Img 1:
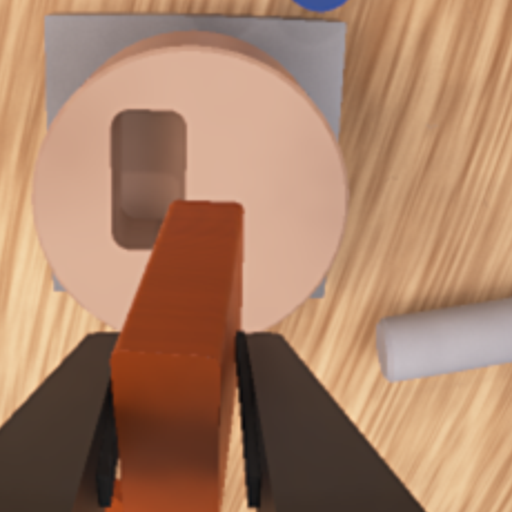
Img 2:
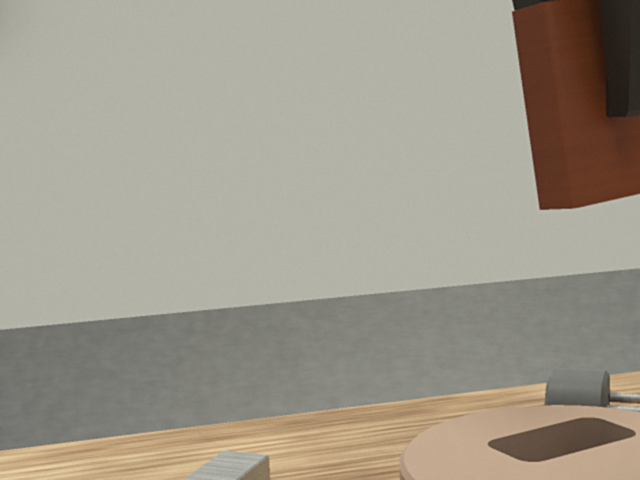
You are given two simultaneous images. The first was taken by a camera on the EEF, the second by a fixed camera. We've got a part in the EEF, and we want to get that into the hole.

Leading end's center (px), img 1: (206, 282)
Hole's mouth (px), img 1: (148, 182)
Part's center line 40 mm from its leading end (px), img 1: (176, 420)
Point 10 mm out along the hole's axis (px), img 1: (145, 193)
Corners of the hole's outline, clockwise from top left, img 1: (110, 108), (187, 110), (184, 251), (111, 249)
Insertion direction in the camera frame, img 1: [0.00, -0.34, 0.94]
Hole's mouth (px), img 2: (562, 438)
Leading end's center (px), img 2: (604, 198)
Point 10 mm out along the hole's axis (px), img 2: (562, 401)
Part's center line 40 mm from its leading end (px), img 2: (582, 33)
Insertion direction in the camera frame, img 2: [0.04, 0.99, 0.16]
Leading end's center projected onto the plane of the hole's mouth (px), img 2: (604, 453)
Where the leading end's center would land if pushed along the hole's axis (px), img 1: (204, 181)
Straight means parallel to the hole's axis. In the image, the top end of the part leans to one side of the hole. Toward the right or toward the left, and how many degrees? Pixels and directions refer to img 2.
Toward the left, 7°
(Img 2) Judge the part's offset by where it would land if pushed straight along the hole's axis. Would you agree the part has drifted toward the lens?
Yes
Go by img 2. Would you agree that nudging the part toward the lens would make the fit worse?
Yes
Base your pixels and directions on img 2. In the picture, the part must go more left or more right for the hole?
More left
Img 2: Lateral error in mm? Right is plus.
10.6 mm
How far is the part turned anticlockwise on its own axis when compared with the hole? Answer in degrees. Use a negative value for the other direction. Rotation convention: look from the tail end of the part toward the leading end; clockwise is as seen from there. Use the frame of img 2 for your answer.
+2
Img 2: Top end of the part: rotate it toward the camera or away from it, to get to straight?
Toward
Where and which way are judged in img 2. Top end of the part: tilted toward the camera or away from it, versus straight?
Away
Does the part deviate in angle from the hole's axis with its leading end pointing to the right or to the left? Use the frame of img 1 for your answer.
Right
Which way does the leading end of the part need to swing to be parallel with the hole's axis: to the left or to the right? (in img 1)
Left
